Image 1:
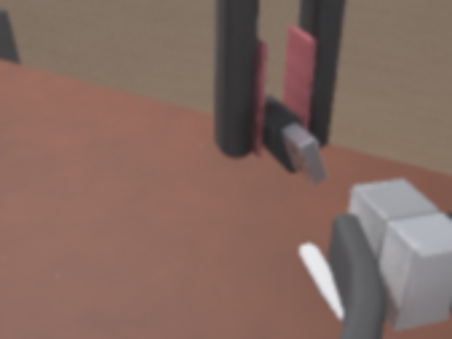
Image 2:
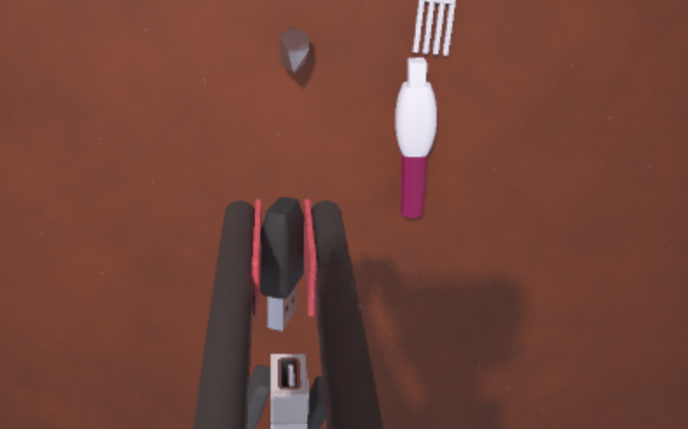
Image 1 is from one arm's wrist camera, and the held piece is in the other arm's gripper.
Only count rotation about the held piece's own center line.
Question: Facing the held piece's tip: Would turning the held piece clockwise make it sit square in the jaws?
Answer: Yes
